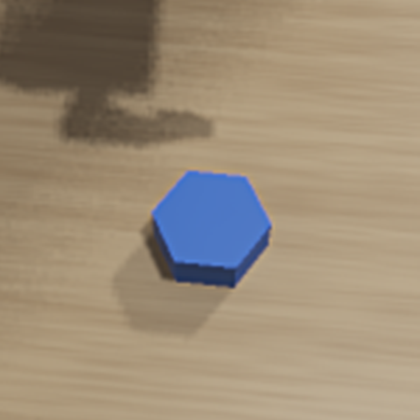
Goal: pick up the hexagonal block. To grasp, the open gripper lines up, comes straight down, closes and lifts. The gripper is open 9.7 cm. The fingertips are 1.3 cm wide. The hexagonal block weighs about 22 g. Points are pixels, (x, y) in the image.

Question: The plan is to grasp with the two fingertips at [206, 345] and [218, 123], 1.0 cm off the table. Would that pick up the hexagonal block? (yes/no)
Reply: yes
